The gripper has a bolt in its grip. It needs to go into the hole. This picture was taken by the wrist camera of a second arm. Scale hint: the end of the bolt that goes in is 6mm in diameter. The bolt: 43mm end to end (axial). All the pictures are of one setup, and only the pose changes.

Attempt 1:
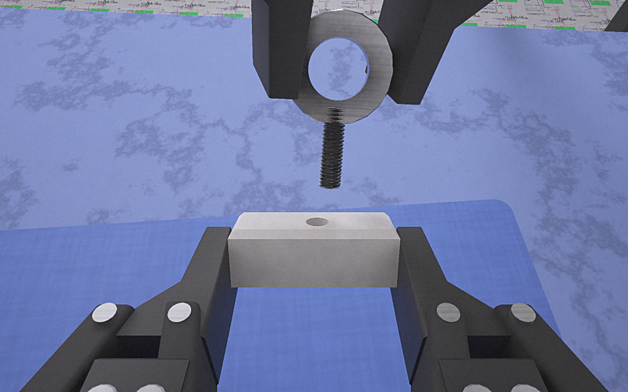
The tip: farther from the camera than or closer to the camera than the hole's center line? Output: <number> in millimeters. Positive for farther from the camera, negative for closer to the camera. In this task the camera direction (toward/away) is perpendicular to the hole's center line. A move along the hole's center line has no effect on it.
+2

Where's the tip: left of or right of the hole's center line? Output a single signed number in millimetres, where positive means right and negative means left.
+3

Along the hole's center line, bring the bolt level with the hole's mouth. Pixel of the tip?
[329, 219]

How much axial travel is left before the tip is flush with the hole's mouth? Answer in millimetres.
9 mm

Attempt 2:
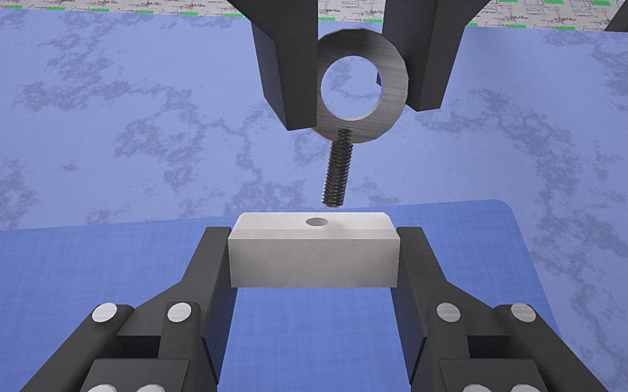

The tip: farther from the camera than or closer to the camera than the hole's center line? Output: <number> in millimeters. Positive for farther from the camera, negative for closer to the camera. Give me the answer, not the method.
0

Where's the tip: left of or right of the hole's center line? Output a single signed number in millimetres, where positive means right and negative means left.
+4

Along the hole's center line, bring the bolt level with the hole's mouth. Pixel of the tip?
[331, 222]

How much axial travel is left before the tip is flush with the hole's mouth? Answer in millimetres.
5 mm

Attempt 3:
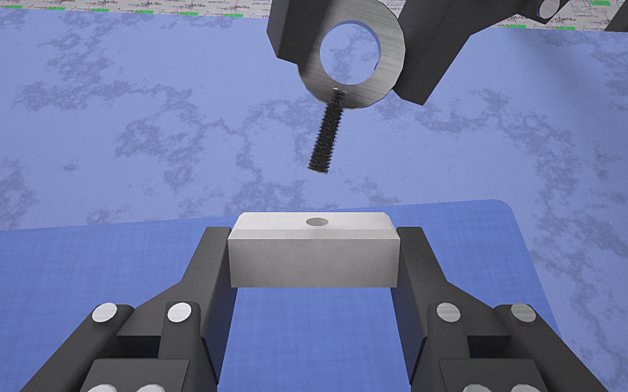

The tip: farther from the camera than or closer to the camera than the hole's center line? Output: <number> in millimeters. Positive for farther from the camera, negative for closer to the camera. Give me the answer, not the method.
0

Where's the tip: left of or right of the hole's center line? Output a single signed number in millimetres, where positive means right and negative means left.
0

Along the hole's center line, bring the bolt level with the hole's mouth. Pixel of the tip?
[316, 221]

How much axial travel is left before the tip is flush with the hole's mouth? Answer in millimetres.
14 mm
